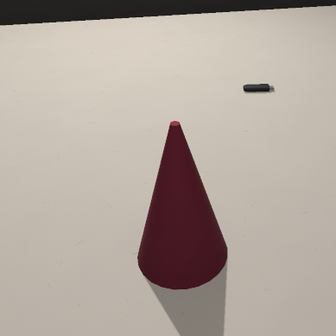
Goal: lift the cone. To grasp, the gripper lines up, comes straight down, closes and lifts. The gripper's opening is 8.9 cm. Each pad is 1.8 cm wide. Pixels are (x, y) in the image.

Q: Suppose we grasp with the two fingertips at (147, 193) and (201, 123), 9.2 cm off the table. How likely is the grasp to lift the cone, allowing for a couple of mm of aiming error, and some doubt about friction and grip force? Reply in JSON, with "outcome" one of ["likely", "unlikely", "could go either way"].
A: {"outcome": "likely"}
